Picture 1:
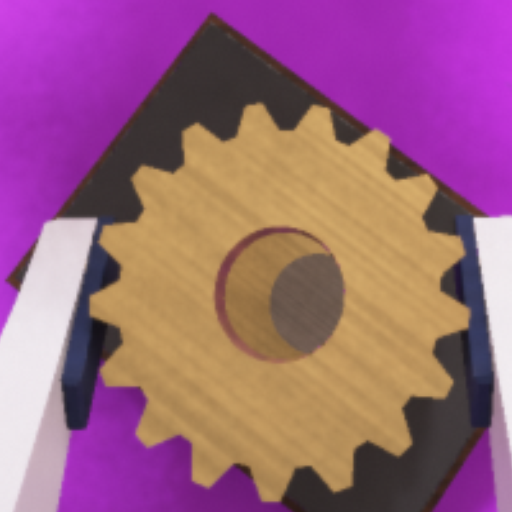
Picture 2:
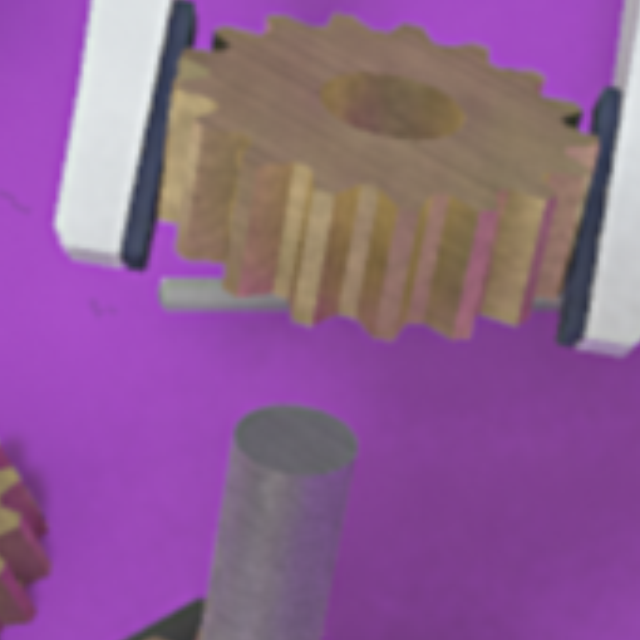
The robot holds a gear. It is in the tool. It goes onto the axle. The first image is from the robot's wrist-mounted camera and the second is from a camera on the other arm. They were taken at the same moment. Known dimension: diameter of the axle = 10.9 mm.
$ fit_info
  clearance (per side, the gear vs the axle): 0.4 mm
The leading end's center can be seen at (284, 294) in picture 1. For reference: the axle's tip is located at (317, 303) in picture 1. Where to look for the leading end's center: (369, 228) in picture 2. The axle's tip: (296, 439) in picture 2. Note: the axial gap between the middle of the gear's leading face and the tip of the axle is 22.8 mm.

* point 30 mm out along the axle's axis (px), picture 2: (349, 141)
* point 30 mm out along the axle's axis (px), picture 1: (312, 306)
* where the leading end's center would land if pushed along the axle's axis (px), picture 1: (292, 294)

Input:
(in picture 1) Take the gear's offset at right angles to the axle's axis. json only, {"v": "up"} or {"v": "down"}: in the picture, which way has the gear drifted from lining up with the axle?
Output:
{"v": "up"}

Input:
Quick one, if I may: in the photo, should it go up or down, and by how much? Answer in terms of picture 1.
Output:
Down, 1 mm

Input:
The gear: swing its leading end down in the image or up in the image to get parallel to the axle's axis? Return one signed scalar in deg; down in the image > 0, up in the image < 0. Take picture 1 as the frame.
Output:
-1
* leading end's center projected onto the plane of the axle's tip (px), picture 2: (327, 450)
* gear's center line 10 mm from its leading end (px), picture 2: (389, 123)
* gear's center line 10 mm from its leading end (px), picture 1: (280, 293)

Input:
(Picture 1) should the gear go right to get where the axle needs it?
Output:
yes

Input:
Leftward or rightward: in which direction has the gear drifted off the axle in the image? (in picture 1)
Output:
Leftward

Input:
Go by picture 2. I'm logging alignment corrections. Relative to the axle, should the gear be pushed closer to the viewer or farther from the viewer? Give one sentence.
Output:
It should be pushed farther from the viewer.
